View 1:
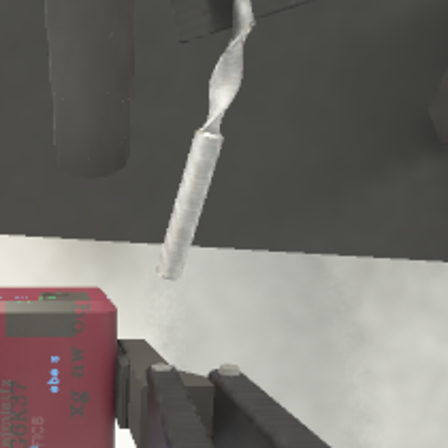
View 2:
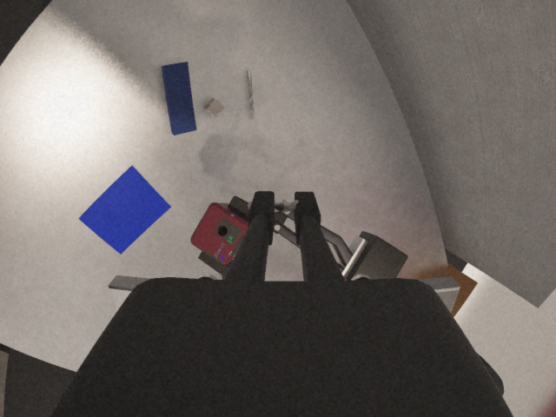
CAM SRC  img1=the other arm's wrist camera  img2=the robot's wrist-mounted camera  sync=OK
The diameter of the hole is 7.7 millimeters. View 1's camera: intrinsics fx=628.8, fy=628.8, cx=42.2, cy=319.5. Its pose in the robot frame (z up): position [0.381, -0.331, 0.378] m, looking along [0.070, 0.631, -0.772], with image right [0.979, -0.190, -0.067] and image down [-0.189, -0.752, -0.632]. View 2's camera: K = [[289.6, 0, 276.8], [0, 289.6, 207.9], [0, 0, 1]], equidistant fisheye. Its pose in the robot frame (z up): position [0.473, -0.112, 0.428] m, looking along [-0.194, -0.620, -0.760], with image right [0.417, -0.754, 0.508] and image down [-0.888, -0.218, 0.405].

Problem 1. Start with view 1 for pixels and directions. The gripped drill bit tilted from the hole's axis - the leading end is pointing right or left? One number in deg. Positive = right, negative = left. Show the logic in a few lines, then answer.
Leading end at x=167, y=275
50 mm back along its center line: x=228, y=69
If it were straight, that would be at x=174, y=69
The difference has a component of 46.4 px right
At about 4.42 px/mm, that's 46.4 / 4.42 = 10.5 mm
Its tail end leans asin(10.5 / 50) = 12° that way, so its leading end points left
So: -12
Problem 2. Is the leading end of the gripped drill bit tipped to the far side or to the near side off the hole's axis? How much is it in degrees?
Far side, 16 degrees
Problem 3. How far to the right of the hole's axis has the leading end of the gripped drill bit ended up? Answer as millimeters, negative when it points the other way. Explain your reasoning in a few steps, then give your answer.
Leading end at x=167, y=275, hole at x=55, y=294
Gap along the axis ≈ 5.9 mm
Pushed straight in, it lands at x=167, y=298
Its miss has a component of 111.3 px right
Scale that way ≈ 3.8 px/mm
Offset = 111.3 / 3.8 = 29.3 mm
So: 29.3
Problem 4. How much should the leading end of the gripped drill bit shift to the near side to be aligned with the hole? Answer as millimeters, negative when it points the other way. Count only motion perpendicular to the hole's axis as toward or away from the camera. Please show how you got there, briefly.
View 1: leading end at x=167, y=275, hole at x=55, y=294
View 2: leading end at x=251, y=205, hole at x=222, y=231
Let g be the gap along the axis, d the offset away from view 1's camera, and s the offset to the right in view 1
s ≈ 29.3 mm
In view 1 it looks 4.7 mm out along the axis: 0.99 g + 0.13 d - 0.01 s = 4.7
In view 2 it looks -8.8 mm across the axis (down is positive): -0.86 d - 0.51 s = -8.8
Solving: g = 6.0 mm, d = -7.1 mm
So: -7.1
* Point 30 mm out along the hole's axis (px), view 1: x=56, y=181
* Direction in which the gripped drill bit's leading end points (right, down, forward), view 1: [-0.18, 0.88, 0.45]
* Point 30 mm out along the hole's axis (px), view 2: x=212, y=234
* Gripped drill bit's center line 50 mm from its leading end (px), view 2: x=273, y=205
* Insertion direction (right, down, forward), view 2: [0.02, -0.01, 1.00]
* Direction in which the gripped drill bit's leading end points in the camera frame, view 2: [-0.32, -0.01, 0.95]
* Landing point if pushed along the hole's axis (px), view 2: x=252, y=205
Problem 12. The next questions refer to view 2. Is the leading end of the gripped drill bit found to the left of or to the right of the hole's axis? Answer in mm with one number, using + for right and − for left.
23.3
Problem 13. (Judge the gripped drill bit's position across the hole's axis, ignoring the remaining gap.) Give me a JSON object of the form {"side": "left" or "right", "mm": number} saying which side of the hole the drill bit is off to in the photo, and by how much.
{"side": "right", "mm": 23.3}
